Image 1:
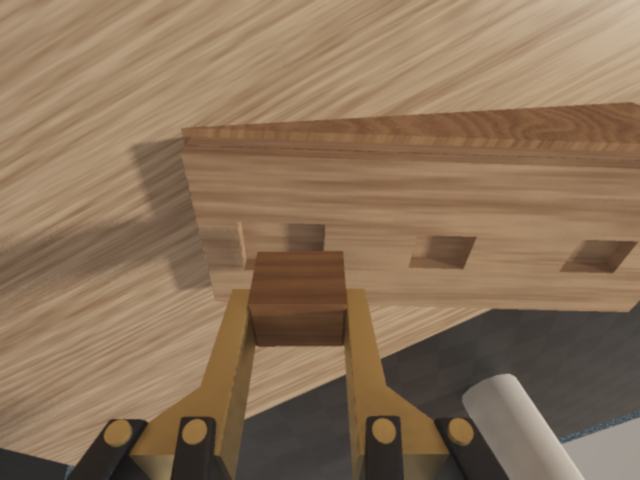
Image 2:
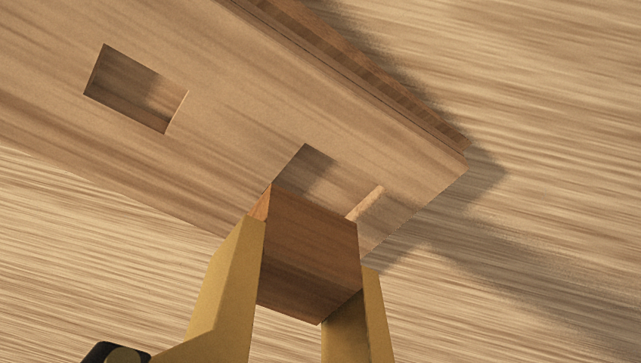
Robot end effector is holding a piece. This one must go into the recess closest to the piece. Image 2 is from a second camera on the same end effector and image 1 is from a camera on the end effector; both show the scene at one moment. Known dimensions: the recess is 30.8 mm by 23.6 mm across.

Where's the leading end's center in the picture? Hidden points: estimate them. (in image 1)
(301, 271)

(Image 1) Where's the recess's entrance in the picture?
(282, 248)

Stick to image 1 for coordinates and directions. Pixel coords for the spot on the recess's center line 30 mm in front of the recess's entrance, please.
(274, 313)

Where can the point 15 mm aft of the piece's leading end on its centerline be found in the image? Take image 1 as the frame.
(299, 306)

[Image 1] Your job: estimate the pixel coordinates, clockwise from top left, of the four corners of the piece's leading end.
(261, 251), (339, 251), (337, 288), (266, 289)

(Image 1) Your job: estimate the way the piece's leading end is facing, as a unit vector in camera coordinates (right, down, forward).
[0.00, -0.65, 0.76]

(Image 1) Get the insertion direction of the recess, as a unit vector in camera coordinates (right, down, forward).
[0.00, -0.65, 0.76]

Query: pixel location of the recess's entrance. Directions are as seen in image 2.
(324, 192)

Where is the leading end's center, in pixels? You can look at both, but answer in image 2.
(296, 223)

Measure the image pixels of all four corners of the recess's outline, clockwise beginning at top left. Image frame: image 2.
(305, 142), (388, 190), (341, 233), (261, 194)

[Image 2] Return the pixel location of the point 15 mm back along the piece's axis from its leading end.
(294, 266)

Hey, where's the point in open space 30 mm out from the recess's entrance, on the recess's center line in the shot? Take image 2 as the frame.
(326, 271)

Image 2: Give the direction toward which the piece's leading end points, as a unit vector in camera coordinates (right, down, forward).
[0.00, -0.65, 0.76]

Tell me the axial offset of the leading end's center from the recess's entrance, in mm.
14.7 mm

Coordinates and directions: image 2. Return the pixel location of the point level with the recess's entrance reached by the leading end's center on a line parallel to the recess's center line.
(298, 187)

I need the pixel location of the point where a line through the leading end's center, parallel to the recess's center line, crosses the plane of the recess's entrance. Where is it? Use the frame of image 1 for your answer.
(303, 242)

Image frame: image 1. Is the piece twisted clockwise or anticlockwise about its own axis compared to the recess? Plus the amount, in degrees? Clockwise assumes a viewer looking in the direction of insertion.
Anticlockwise, 2 deg

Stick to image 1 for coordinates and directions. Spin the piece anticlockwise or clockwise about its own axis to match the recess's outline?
Clockwise

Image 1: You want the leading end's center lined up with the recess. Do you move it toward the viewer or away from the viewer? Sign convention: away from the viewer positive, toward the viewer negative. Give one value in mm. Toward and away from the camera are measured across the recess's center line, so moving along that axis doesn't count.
+3.9

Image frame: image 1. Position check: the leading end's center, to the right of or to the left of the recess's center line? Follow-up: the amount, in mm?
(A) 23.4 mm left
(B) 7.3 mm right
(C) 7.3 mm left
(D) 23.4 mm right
B
